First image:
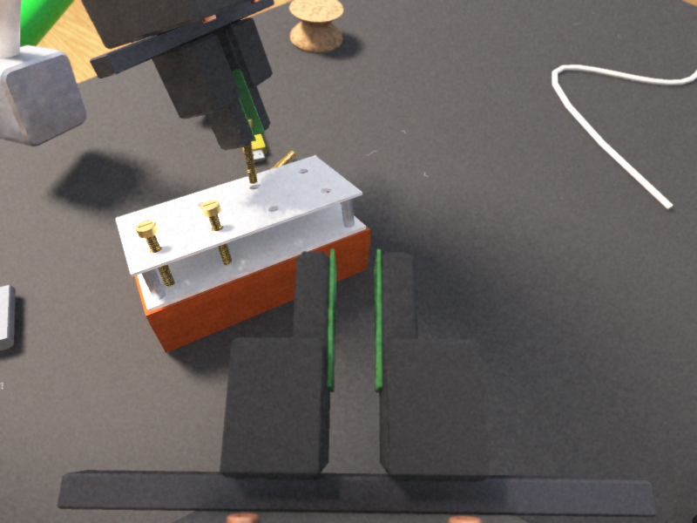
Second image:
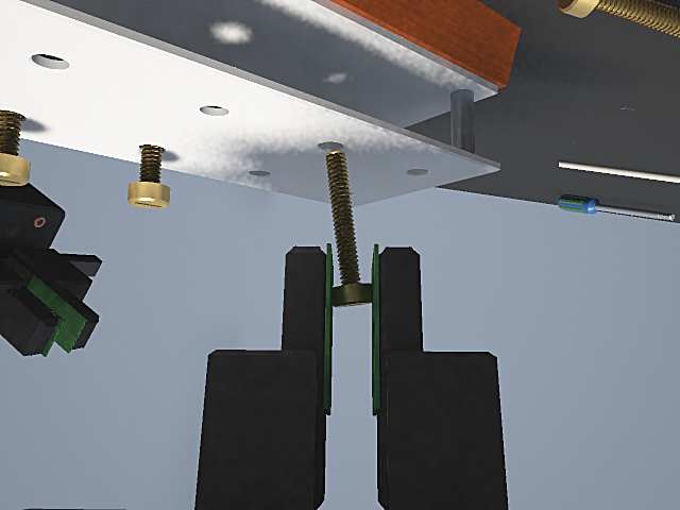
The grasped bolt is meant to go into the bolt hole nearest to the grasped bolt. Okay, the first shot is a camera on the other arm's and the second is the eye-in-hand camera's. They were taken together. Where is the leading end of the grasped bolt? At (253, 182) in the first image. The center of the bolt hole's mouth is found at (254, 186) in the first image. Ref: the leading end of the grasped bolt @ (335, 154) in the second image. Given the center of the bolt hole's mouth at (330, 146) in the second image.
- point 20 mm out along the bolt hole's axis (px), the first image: (244, 145)
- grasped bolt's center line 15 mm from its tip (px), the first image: (248, 150)
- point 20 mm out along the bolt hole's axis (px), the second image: (329, 251)
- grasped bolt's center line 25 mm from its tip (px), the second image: (351, 285)
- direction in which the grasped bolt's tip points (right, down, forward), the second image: [-0.12, -0.98, 0.14]
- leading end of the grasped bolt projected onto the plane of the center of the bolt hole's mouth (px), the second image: (335, 145)
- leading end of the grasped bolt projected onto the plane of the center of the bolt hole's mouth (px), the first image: (254, 185)
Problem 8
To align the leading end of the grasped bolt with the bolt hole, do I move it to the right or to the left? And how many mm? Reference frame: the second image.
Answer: left, 0.9 mm
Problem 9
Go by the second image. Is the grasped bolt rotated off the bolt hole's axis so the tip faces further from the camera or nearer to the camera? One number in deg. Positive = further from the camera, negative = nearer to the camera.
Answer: 0
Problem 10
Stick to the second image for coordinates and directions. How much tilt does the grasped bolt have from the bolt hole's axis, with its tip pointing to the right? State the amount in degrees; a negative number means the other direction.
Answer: -7
